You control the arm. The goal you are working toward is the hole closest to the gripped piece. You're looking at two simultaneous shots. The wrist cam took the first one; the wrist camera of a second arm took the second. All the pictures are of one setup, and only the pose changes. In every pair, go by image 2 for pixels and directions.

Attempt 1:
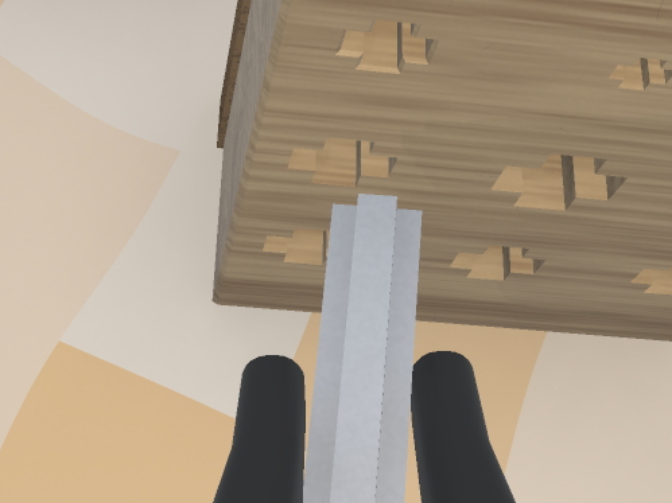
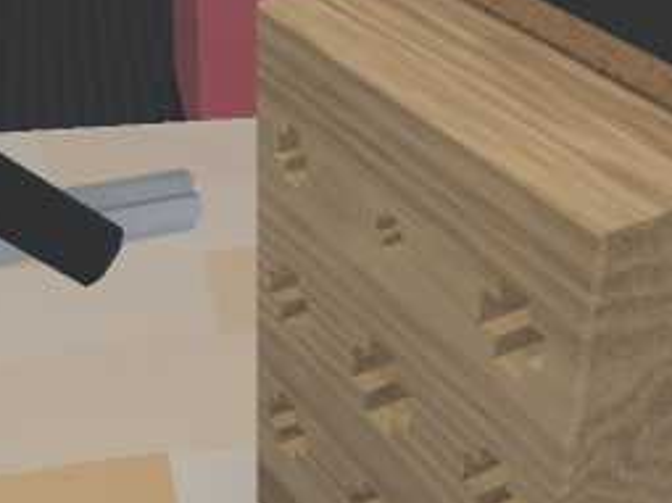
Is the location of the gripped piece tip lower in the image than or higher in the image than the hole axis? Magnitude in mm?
3.4 mm lower
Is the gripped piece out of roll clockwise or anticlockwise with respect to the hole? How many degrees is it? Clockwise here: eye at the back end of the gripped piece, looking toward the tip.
11° anticlockwise
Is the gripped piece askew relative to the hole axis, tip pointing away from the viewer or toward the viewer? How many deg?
2° toward

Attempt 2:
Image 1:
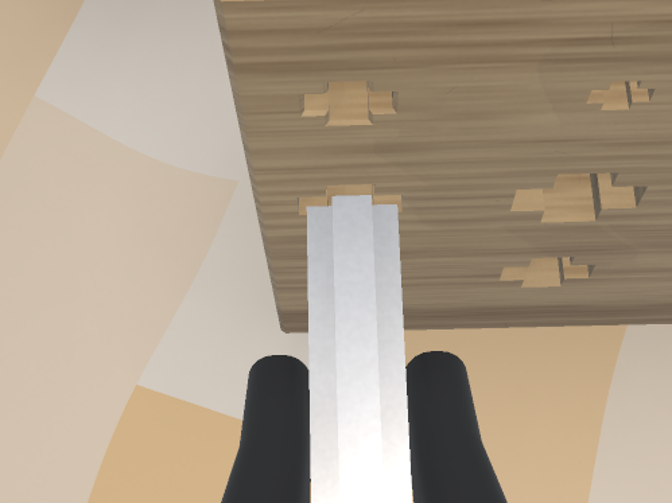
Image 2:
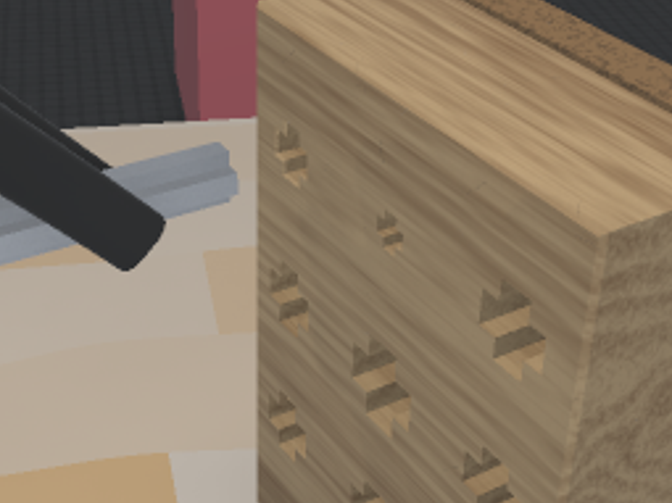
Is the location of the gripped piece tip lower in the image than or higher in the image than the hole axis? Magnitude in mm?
0.0 mm
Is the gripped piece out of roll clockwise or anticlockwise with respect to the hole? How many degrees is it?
0°
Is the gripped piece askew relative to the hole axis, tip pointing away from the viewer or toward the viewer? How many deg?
0°

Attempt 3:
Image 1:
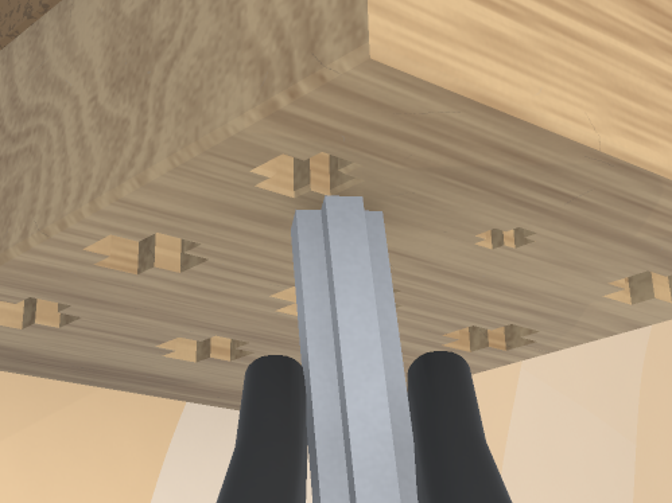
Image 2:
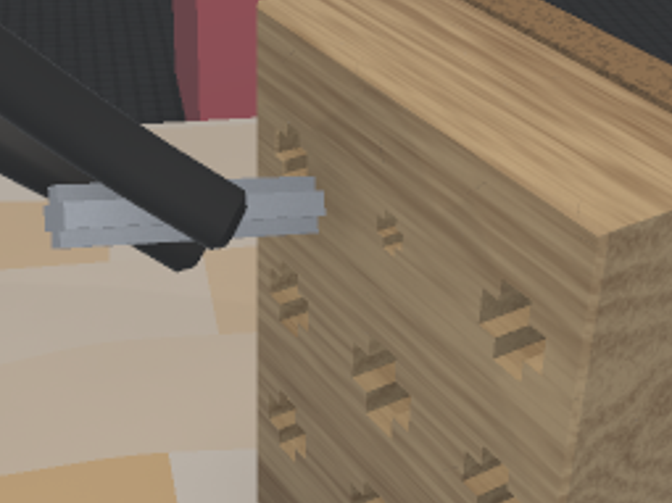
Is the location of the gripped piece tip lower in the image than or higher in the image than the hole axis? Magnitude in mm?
10.7 mm lower
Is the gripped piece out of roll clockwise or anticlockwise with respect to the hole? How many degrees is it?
31° anticlockwise
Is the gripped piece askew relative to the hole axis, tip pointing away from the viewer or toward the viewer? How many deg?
2° away

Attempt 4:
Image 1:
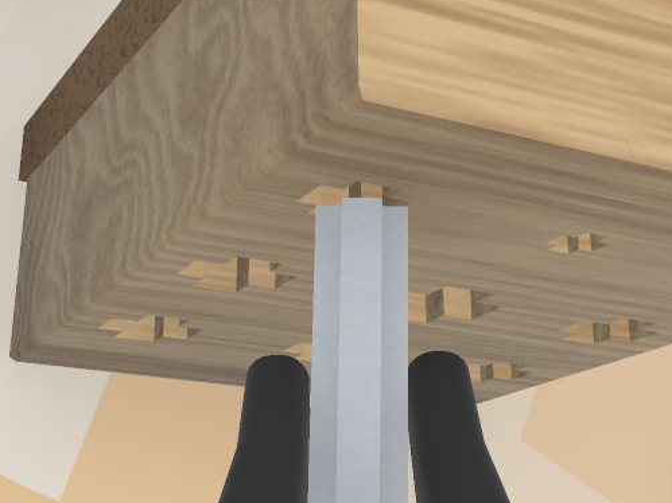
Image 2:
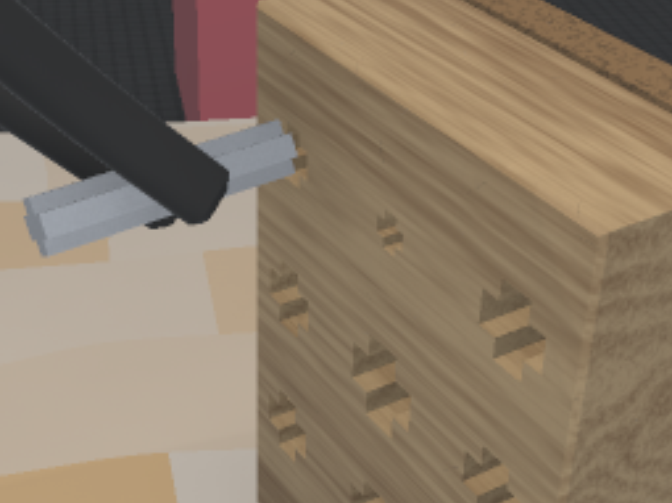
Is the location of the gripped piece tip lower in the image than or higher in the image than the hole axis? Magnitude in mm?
1.7 mm higher
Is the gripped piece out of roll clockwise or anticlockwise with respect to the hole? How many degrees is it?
30° anticlockwise
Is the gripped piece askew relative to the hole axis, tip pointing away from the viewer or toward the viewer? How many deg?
2° toward
